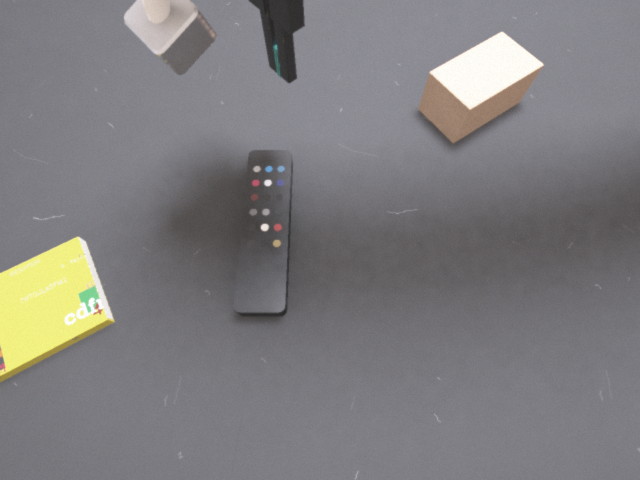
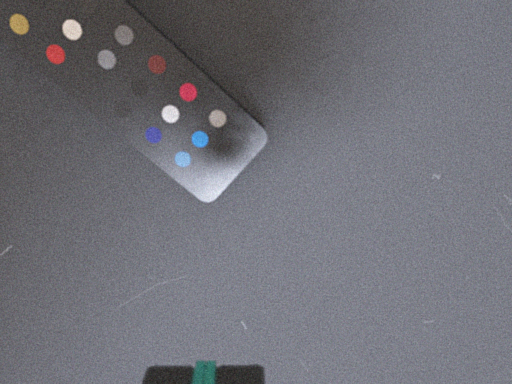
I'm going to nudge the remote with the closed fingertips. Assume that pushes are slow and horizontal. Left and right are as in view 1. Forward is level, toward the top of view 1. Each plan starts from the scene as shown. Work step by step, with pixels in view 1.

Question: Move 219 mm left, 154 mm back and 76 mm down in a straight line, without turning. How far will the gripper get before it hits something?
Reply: Path of the gripper's tip: [283, 73] to [30, 282]
Height above the table: 103 mm to 26 mm
Nothing is in the way.
Answer: All the way

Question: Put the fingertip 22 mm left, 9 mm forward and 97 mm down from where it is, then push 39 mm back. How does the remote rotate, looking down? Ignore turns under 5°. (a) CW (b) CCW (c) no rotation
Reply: Center of mass: [266, 227]
Path: [273, 140] to [271, 171]
The line of the push goes through the center of mass.
That leaves almost no lever to turn it.
Answer: c

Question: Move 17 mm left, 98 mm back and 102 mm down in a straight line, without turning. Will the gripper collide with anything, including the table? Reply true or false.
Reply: Path of the gripper's tip: [283, 73] to [273, 234]
Height above the table: 103 mm to 0 mm
After 119 mm, a finger hits the remote at [271, 214].
Answer: true

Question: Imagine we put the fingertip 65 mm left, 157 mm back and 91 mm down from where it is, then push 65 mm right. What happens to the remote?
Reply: Center of mass: [266, 227]
Path: [214, 289] to [287, 290]
Looking along the push, its line passes 62 mm right of the center of mass.
Pushing on the right turns it counterclockwise.
Answer: It slides, and turns counterclockwise by about 30° (seen from above).

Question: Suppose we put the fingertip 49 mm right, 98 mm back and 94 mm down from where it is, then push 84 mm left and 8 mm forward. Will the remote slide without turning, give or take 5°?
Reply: Center of mass: [266, 227]
Path: [341, 229] to [253, 222]
Looking along the push, its line passes 5 mm right of the center of mass.
Pushing on the right turns it counterclockwise.
Answer: No

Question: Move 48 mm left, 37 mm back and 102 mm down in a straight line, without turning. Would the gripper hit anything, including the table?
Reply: Path of the gripper's tip: [283, 73] to [245, 179]
Height above the table: 103 mm to 1 mm
After 99 mm, a finger hits the remote at [247, 168].
Answer: Yes.
